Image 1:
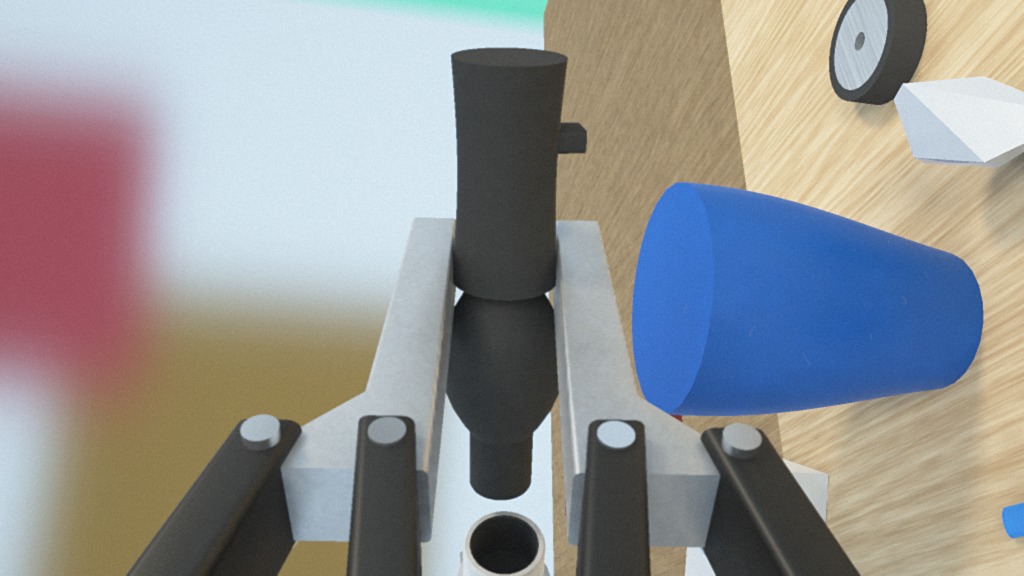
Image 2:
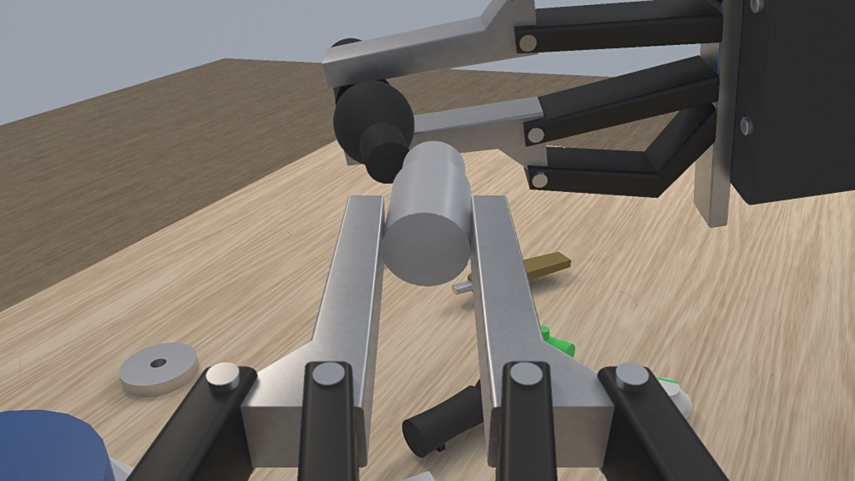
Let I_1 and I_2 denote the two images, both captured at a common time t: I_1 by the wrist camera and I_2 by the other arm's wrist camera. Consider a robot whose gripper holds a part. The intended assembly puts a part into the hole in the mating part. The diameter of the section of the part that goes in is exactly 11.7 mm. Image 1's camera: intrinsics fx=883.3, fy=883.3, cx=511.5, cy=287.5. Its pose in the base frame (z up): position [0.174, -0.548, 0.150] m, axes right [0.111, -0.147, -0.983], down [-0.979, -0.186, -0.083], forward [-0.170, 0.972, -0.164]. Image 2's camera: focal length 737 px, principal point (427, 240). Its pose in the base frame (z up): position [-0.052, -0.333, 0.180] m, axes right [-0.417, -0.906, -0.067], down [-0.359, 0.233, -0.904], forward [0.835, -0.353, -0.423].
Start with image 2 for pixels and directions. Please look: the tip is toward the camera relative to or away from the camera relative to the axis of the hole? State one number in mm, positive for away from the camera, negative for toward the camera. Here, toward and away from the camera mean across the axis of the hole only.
2.5
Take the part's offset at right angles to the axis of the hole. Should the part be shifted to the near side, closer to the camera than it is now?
Yes
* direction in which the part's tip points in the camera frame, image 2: [0.21, 0.51, -0.84]
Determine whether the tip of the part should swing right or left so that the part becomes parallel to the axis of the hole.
left
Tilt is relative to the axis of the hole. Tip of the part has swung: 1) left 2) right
2
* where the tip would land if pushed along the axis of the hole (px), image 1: (500, 494)
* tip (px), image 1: (500, 482)
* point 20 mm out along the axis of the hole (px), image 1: (506, 472)
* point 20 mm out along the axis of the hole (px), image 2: (437, 132)
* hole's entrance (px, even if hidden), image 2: (434, 168)
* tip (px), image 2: (389, 163)
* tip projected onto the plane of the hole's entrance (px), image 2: (388, 170)
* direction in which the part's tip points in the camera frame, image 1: [-0.02, 0.91, 0.40]
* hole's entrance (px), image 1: (504, 543)
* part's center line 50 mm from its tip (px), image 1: (505, 232)
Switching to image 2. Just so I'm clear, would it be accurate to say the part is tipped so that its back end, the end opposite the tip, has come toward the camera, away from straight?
No
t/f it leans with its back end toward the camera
false
